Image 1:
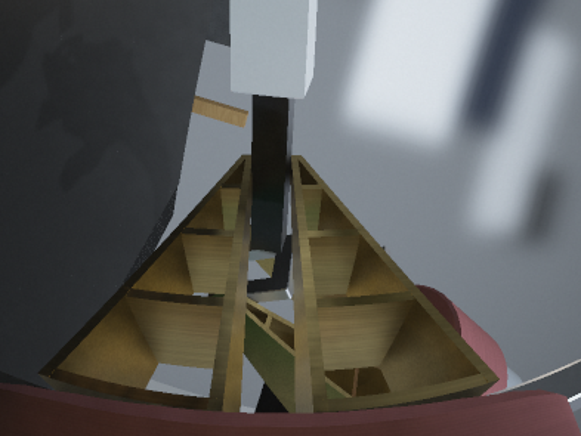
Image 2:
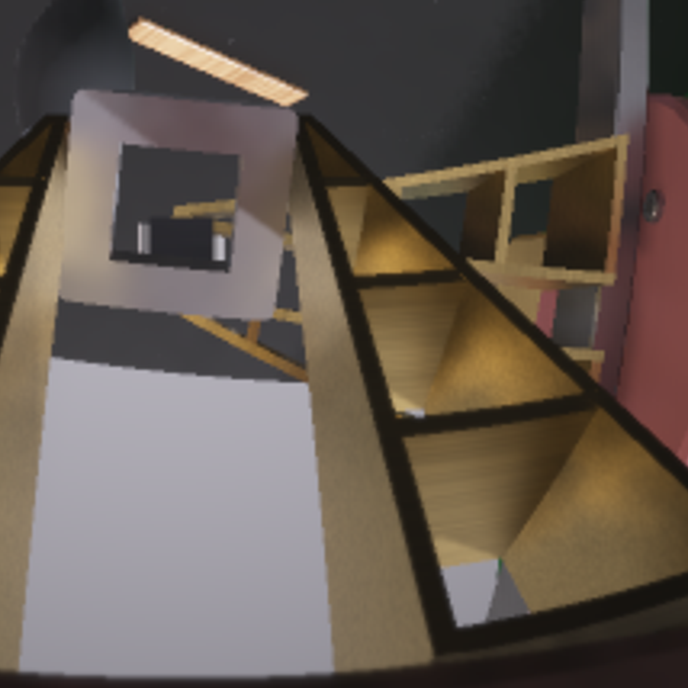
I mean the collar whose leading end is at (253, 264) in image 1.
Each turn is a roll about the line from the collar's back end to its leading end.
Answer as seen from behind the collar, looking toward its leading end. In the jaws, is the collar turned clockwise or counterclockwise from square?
Clockwise
